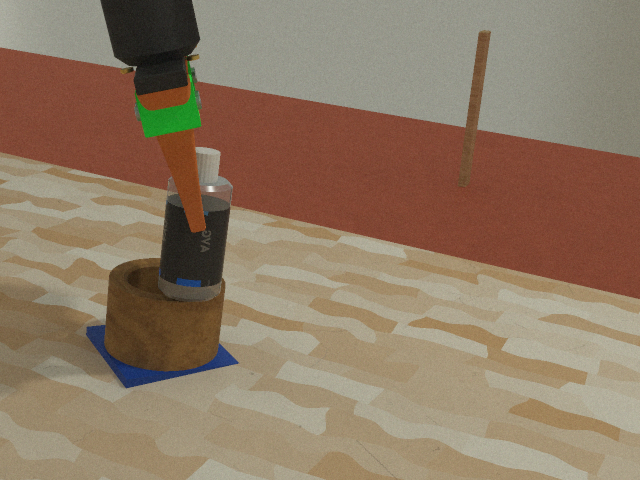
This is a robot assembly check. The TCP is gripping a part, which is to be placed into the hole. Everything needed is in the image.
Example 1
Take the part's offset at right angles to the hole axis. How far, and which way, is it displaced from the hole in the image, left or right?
10 mm right
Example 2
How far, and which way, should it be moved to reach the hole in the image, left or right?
10 mm left
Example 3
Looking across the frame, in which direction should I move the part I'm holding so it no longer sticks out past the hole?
To the left.
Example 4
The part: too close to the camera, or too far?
Too close
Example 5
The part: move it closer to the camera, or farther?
Farther
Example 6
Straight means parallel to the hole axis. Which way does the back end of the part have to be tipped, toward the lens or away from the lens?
Toward the lens
